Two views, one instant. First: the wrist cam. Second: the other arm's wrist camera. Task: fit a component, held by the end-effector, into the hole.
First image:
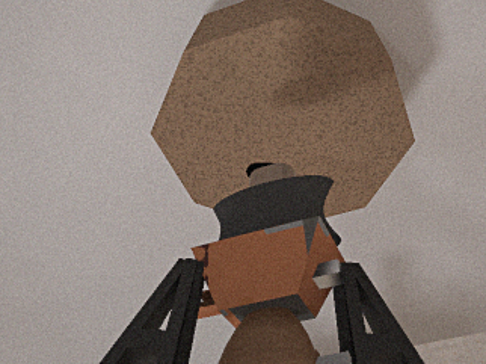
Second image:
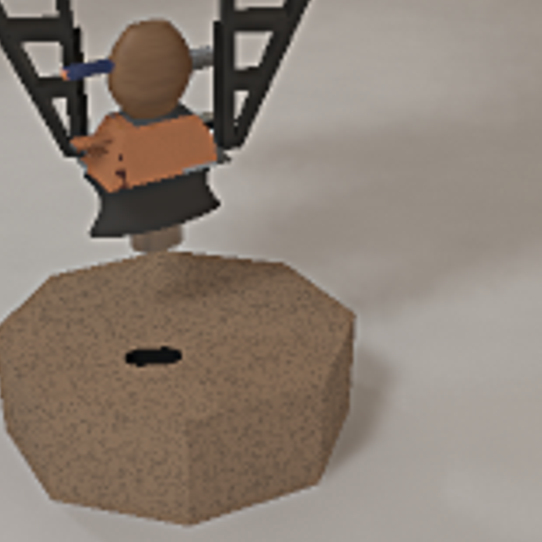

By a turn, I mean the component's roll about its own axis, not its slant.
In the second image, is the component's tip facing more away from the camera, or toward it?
away

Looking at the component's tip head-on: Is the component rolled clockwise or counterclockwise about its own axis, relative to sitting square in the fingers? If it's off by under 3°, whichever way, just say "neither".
clockwise

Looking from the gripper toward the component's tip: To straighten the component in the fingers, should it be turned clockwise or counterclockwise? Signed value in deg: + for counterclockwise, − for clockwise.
-24

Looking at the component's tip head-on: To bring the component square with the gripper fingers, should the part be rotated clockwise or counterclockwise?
counterclockwise
